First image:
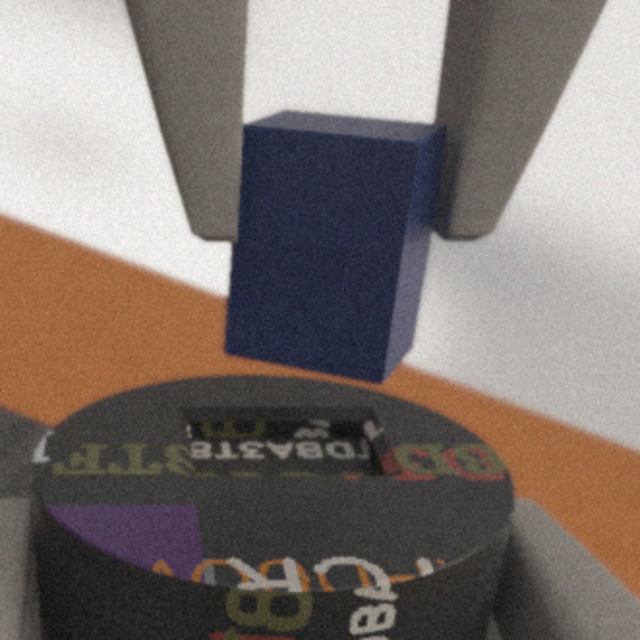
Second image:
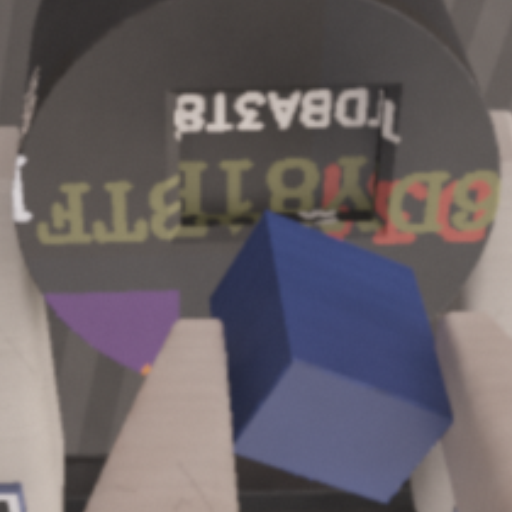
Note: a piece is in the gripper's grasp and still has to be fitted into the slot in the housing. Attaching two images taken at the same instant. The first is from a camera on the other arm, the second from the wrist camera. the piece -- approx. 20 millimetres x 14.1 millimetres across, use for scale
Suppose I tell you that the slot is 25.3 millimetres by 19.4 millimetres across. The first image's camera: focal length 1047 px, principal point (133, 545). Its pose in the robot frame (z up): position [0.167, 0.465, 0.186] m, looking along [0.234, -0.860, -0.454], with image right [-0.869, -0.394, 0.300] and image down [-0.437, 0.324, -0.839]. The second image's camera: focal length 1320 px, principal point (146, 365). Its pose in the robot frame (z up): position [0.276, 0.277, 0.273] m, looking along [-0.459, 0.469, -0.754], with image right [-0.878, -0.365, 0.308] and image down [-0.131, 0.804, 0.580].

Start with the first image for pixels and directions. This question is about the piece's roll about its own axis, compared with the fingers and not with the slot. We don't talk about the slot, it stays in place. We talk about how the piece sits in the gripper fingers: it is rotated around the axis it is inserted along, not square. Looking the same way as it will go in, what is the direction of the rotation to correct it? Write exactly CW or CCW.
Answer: CCW
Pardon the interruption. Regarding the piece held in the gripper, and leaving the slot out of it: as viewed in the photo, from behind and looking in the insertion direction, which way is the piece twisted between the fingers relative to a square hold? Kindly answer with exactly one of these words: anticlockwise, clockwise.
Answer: clockwise
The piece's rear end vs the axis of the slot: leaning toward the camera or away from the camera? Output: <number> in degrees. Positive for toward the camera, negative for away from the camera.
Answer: 0
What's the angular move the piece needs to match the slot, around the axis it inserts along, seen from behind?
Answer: 27 degrees counterclockwise
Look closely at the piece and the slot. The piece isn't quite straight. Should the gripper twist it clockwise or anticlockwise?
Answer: anticlockwise
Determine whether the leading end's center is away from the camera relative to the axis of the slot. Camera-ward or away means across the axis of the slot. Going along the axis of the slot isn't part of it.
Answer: no
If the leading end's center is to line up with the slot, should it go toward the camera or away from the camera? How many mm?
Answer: away, 6.3 mm
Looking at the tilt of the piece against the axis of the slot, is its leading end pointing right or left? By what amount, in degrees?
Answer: left, 1°
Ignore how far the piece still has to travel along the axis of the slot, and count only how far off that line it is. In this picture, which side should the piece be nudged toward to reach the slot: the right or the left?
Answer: It should be nudged toward the left.
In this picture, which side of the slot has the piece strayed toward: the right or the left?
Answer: It has strayed toward the right.
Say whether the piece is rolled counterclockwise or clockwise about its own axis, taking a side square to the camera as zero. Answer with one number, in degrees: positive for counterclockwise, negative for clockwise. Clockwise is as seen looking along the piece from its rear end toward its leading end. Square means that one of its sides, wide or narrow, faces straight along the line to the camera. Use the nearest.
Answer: -16
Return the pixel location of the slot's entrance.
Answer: (284, 439)
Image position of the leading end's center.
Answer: (319, 352)
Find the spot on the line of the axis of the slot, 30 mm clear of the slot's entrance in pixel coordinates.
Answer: (302, 216)
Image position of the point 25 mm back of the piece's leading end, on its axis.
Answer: (344, 140)
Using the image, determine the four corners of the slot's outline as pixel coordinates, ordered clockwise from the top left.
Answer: (188, 410), (362, 410), (391, 470), (195, 470)
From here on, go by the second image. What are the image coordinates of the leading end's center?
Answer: (309, 282)
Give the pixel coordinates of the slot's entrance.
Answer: (280, 166)
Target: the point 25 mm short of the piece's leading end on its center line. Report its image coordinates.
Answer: (339, 424)
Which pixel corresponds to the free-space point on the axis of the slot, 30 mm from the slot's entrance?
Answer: (304, 315)
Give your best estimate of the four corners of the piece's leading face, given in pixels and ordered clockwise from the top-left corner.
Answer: (265, 208), (411, 266), (350, 349), (208, 297)
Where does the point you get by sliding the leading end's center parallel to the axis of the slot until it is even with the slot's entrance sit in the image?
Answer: (297, 211)
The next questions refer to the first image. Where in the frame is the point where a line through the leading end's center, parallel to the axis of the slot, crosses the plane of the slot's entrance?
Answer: (308, 461)
